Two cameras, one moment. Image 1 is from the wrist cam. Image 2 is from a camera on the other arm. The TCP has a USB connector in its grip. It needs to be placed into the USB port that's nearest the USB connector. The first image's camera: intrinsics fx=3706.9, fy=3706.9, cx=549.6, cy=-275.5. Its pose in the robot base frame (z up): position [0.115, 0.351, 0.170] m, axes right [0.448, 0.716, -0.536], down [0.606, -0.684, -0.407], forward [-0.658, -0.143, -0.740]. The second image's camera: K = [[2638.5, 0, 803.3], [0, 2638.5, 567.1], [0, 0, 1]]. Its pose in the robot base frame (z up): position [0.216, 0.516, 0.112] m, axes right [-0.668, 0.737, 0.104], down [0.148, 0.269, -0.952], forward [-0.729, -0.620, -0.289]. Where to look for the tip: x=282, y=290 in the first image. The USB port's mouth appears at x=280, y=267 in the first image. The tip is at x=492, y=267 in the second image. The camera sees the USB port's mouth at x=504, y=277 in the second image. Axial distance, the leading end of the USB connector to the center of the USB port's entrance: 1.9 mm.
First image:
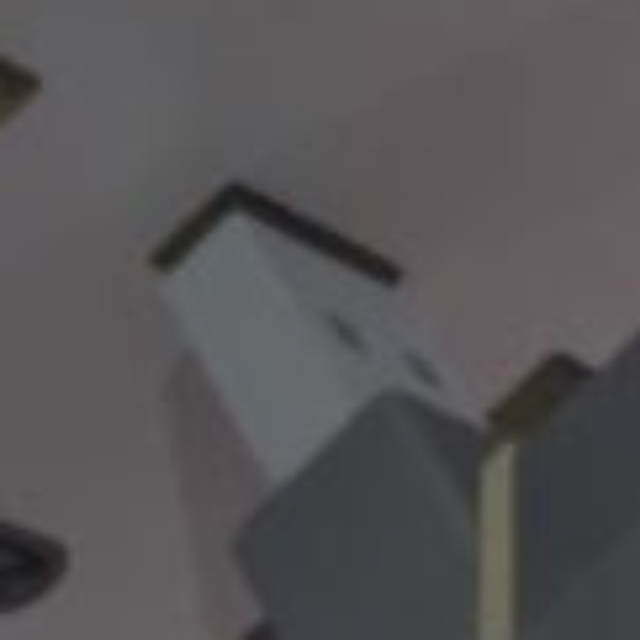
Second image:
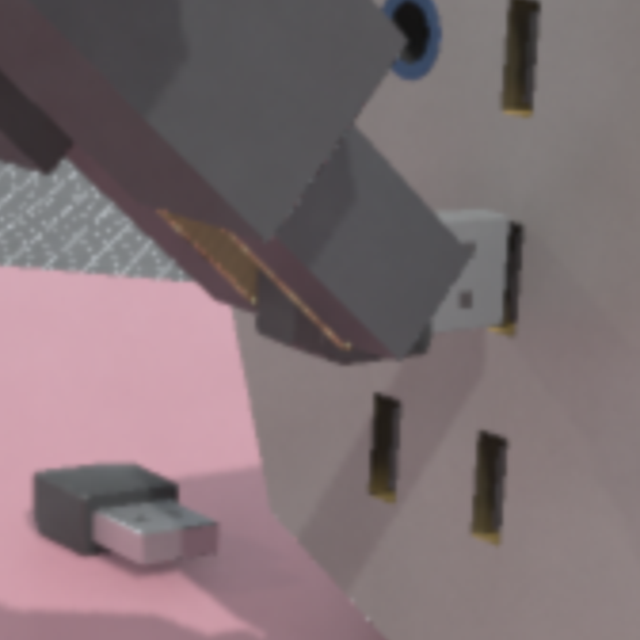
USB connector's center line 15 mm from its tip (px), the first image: x=452, y=567
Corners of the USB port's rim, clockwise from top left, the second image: x=493, y=215, x=524, y=224, x=515, y=338, x=485, y=328
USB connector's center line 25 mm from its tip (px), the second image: x=309, y=285
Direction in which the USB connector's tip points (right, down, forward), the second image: [0.65, -0.16, 0.74]
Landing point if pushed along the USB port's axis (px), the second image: x=505, y=265
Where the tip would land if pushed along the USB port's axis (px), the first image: x=263, y=256
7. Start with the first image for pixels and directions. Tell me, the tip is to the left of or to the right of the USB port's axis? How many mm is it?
Left, 0.4 mm
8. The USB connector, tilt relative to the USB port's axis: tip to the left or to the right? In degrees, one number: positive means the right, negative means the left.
-1
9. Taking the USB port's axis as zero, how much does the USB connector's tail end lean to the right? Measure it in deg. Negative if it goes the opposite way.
1
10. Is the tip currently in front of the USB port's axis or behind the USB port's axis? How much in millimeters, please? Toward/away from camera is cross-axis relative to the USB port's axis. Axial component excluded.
In front, 1.2 mm
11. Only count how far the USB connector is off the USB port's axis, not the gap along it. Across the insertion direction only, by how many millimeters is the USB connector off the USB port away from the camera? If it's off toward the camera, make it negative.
-1.2 mm
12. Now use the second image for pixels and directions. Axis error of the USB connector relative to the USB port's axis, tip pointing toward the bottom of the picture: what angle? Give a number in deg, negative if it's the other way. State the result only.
-1
